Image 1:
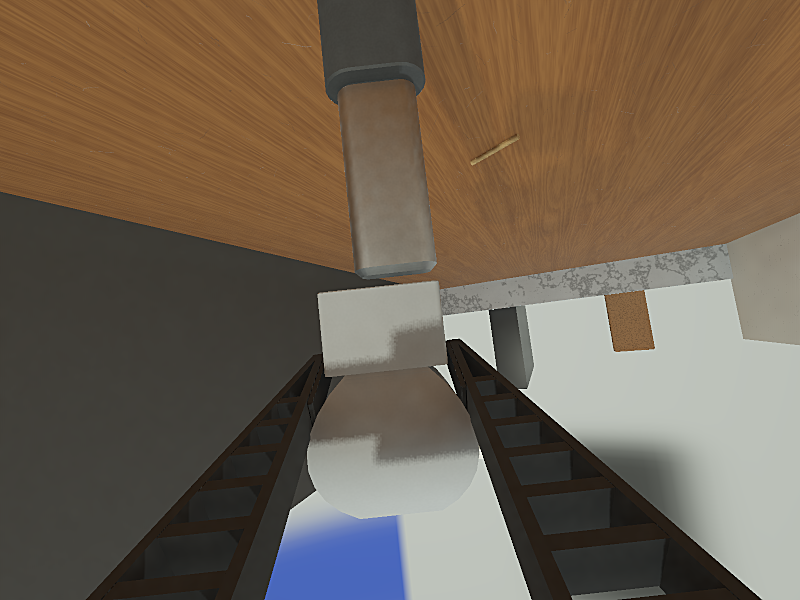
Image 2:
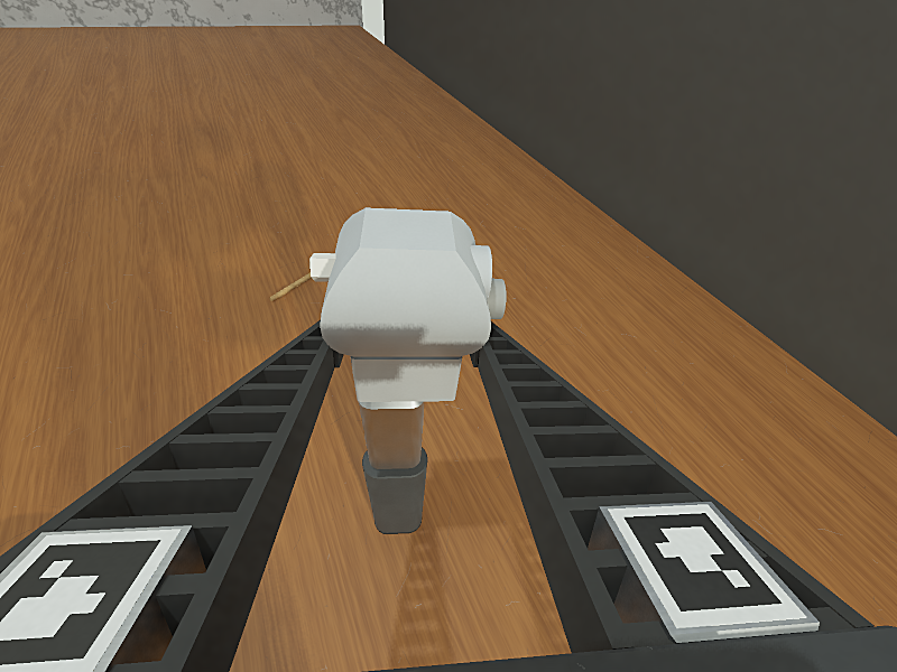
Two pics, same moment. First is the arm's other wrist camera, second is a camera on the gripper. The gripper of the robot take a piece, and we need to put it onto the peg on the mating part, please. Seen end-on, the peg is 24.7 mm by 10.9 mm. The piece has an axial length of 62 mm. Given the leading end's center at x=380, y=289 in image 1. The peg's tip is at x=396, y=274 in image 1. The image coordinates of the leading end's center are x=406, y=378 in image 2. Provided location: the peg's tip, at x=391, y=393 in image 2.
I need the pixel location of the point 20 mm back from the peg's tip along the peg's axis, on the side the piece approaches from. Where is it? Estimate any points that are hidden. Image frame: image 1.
x=404, y=341
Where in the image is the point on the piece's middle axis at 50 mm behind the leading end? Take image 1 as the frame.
x=397, y=454
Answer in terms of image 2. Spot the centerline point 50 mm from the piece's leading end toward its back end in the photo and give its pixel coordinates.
x=408, y=268
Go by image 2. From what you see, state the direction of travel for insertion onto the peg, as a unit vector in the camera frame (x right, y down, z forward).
[-0.08, 0.65, 0.75]
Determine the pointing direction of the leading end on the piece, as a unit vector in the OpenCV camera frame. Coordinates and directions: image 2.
[-0.08, 0.68, 0.72]
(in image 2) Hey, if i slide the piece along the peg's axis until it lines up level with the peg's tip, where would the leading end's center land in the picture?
x=406, y=383
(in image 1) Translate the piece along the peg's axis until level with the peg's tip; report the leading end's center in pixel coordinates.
x=378, y=278
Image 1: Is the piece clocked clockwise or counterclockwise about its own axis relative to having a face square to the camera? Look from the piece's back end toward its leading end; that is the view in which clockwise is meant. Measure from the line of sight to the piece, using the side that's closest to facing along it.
counterclockwise
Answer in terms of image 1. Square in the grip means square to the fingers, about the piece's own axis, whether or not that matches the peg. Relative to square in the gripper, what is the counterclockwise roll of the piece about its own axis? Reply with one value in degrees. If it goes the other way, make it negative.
0
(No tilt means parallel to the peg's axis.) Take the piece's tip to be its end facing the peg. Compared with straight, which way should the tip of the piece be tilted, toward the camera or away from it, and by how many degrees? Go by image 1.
Away from the camera, 2°
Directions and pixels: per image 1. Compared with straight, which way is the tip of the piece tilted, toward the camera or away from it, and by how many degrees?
Toward the camera, 2°
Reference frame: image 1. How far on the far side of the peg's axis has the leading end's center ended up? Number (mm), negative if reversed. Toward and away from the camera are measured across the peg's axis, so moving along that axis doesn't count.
4.3
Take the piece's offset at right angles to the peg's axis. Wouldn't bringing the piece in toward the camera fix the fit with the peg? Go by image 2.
Yes
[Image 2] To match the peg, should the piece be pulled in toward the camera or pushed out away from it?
Pulled in
